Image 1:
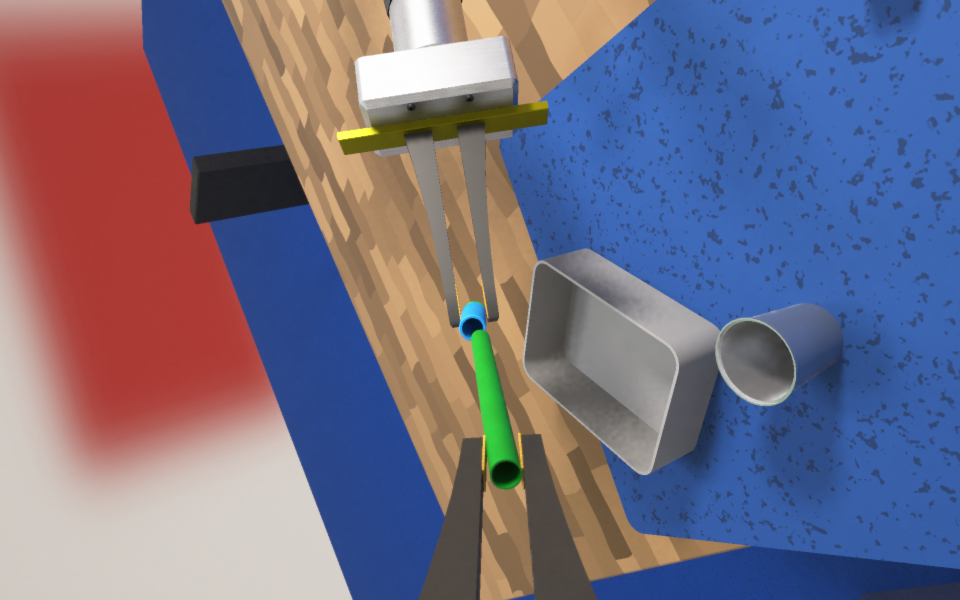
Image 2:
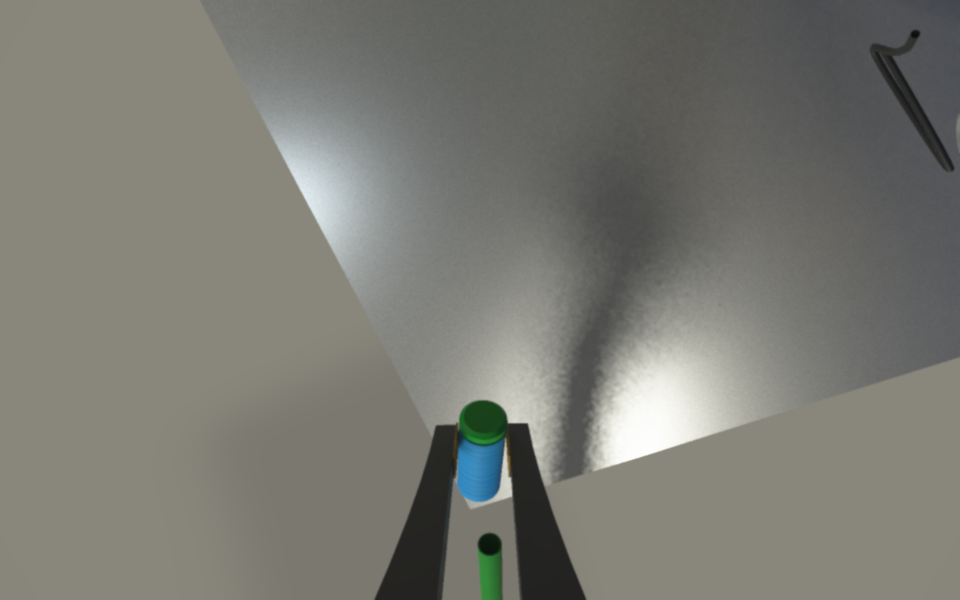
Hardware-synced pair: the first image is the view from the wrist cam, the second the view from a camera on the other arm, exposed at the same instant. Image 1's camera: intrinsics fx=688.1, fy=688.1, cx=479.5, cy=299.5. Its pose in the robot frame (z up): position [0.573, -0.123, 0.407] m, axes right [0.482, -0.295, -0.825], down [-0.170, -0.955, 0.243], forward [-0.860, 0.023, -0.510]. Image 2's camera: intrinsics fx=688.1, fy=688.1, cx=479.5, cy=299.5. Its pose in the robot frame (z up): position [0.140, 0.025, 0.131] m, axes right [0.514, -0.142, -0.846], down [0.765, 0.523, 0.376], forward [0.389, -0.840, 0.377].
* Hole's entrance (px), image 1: (472, 328)
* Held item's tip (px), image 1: (480, 338)
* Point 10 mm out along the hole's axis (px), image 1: (471, 333)
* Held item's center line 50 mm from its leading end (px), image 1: (486, 372)
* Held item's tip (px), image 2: (489, 544)
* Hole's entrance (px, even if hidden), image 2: (478, 483)
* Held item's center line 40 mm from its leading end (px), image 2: (491, 590)
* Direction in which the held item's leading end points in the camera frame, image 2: [-0.03, -0.71, -0.71]
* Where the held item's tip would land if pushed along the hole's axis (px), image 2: (495, 492)
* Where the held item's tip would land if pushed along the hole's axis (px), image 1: (481, 320)

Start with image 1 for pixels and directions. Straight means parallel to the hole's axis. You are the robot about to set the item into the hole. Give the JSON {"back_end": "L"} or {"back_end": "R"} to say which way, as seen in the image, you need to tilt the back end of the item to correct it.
{"back_end": "L"}

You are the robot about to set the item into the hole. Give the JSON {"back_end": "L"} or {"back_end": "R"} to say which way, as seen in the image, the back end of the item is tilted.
{"back_end": "R"}

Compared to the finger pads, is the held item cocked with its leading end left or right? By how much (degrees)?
Left, 4 degrees

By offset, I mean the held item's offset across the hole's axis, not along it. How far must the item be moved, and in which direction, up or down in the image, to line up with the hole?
3.9 mm down

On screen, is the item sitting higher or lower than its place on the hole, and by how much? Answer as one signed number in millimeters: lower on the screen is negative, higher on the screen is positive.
+3.9 mm

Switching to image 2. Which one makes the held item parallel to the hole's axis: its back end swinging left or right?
Left

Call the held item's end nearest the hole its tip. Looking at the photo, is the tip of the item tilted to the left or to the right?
To the left.
